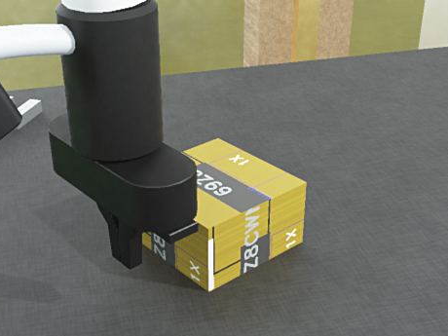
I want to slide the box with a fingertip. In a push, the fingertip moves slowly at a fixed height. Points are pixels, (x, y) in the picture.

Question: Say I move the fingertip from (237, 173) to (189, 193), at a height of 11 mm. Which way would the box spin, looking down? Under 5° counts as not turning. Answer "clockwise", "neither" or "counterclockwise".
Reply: counterclockwise
